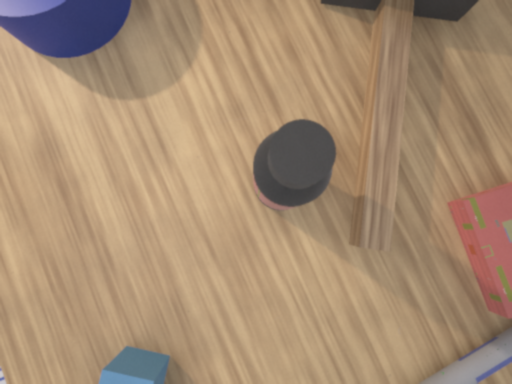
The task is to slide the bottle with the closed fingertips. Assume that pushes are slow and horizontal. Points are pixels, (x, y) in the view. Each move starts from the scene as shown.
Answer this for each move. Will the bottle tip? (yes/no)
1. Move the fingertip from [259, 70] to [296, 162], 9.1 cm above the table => yes
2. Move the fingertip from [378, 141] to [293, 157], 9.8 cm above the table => yes
